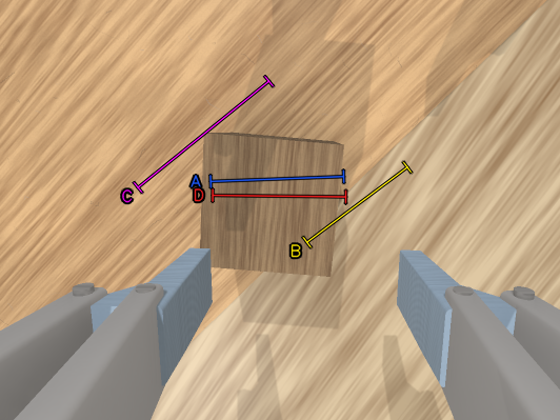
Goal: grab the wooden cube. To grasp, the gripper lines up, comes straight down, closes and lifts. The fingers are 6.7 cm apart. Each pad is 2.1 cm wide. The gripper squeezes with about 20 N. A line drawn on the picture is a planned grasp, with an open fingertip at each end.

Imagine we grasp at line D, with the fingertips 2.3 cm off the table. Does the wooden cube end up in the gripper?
Yes.
